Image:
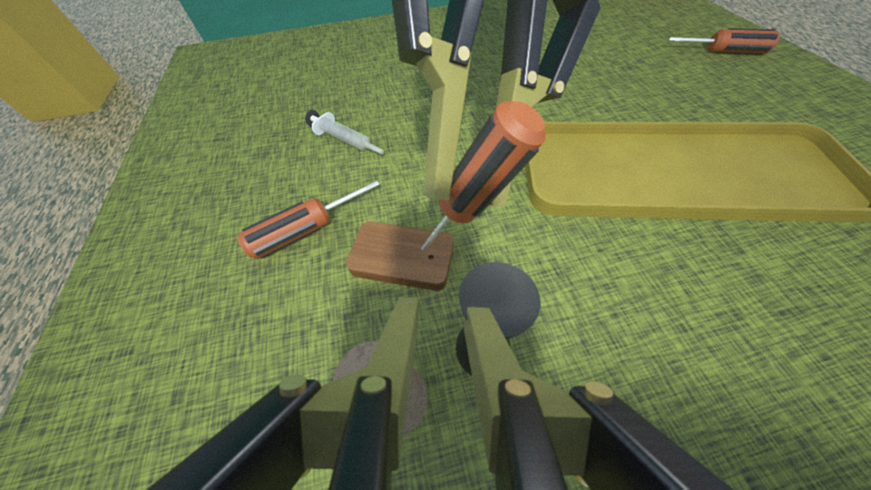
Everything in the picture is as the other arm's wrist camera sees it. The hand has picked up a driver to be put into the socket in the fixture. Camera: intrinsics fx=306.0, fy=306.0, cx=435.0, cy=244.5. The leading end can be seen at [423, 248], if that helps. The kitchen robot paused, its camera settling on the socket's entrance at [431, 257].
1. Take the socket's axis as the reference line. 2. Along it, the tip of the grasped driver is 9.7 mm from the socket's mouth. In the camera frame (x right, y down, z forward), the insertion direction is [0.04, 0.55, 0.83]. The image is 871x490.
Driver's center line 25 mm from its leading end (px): [440, 227]
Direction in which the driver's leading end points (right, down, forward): [-0.39, 0.46, 0.80]
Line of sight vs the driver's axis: 35.2°
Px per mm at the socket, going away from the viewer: 1.4
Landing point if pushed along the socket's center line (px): [424, 257]
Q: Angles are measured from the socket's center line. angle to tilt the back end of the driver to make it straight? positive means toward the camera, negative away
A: -6.3°
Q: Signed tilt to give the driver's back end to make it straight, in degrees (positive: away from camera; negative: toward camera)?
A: +6.3°
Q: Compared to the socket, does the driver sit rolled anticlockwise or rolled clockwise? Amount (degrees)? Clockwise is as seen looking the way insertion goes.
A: Hard to tell from this view: somewhere between 2.0° clockwise and 52.0° anticlockwise. A closer look or another angle would help.
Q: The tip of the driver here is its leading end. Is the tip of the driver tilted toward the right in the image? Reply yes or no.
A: no
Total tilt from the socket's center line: 25.2°
